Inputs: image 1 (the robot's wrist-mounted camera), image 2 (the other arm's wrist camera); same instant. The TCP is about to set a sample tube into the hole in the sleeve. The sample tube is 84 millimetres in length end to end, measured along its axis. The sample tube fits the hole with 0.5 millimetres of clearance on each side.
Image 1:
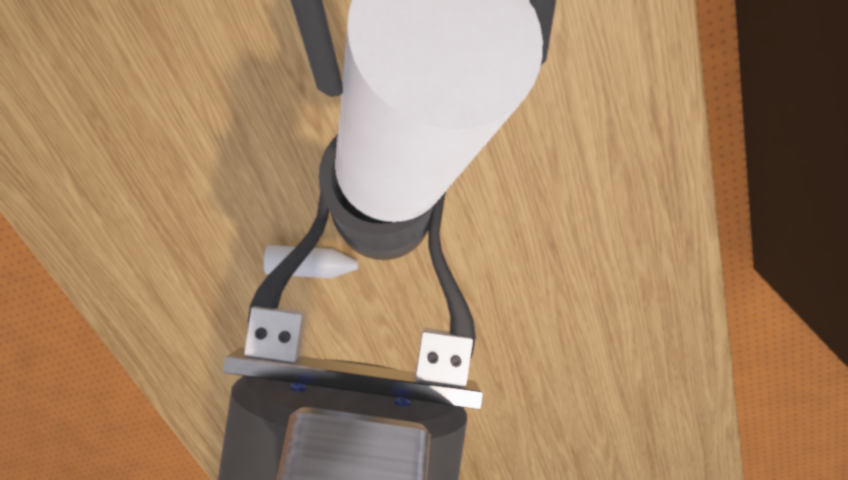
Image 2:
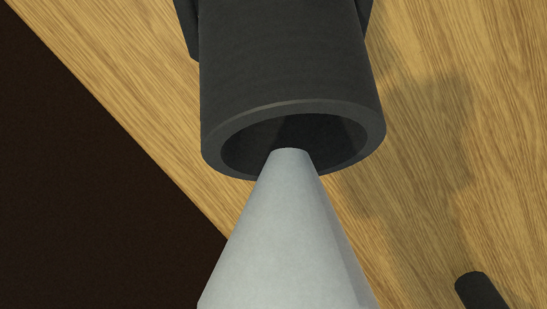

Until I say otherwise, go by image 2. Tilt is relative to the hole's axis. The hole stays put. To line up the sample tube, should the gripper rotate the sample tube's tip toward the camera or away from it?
Rotate the tip 3° away from the camera.
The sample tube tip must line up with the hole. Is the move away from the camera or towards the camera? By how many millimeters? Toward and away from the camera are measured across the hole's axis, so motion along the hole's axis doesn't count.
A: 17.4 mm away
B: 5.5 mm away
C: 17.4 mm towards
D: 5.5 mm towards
B
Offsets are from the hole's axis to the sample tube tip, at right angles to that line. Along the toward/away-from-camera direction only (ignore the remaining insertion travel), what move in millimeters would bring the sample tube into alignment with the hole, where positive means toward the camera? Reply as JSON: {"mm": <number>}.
{"mm": -5.5}
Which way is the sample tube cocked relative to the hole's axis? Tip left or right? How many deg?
7° right
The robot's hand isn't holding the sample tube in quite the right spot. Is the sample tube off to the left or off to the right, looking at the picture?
It's off to the left.
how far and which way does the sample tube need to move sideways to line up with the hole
1.0 mm right
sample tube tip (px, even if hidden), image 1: (381, 192)
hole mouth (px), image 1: (379, 175)
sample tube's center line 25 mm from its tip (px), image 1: (392, 165)
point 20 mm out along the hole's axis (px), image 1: (377, 156)
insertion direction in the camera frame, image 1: [-0.05, 0.13, 0.99]
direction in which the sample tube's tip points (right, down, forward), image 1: [-0.18, 0.17, 0.97]
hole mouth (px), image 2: (293, 150)
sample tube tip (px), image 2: (289, 154)
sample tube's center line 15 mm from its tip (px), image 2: (288, 241)
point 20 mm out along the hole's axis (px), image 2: (308, 255)
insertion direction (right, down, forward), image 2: [-0.10, -0.91, 0.40]
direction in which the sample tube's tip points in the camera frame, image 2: [0.02, -0.94, 0.35]
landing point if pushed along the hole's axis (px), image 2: (287, 139)
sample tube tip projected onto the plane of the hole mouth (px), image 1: (381, 194)
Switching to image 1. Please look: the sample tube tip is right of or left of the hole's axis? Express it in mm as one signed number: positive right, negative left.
0.6
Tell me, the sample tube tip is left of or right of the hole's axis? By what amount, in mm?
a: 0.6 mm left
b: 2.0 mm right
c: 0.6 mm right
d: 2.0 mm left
c
